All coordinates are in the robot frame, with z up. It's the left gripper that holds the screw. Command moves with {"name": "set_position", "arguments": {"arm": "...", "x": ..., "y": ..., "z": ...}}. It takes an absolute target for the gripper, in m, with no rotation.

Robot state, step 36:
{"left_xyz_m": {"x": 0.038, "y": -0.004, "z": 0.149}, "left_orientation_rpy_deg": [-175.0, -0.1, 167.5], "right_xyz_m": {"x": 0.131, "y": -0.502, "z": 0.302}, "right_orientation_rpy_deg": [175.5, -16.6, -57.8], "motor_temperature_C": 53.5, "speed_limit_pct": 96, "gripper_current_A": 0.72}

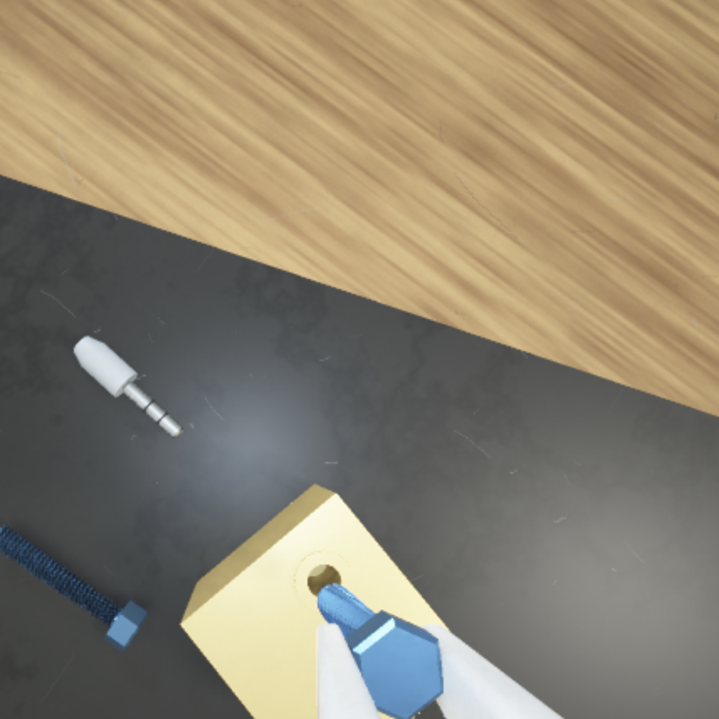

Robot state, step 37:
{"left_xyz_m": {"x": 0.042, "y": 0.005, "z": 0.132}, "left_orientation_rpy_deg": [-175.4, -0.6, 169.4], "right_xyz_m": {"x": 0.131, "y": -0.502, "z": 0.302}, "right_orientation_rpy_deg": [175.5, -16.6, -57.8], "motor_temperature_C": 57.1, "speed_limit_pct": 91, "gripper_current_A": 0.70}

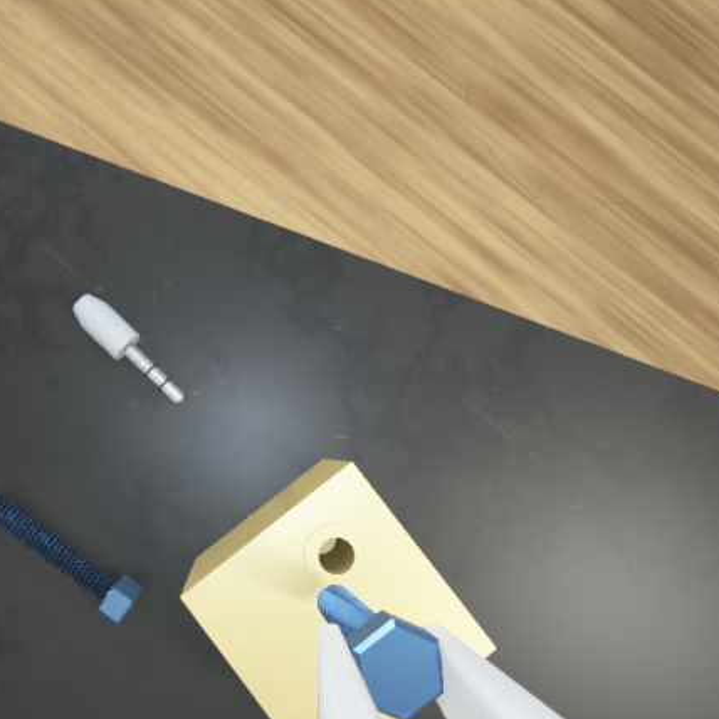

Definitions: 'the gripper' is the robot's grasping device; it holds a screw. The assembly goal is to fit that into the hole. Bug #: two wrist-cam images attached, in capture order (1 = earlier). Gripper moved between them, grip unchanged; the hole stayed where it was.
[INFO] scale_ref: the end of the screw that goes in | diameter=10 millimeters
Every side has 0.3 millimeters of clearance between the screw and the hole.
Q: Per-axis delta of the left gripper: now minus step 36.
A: {"x": 0.004, "y": 0.009, "z": -0.017}
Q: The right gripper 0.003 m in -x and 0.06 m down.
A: {"name": "set_position", "arguments": {"arm": "right", "x": 0.128, "y": -0.502, "z": 0.242}}
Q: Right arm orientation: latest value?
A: [175.5, -16.6, -57.8]
